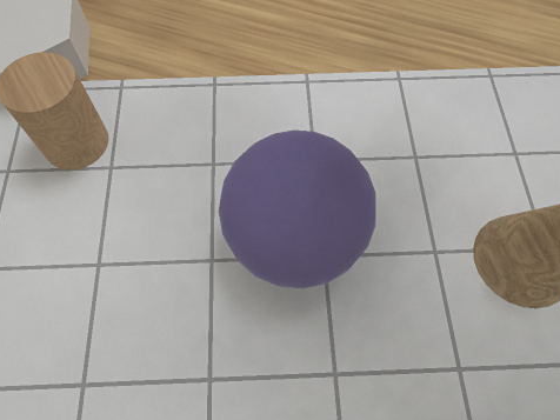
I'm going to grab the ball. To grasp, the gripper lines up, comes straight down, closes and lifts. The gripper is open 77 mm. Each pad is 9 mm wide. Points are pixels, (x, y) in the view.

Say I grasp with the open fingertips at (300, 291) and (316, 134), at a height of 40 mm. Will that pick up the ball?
Yes.
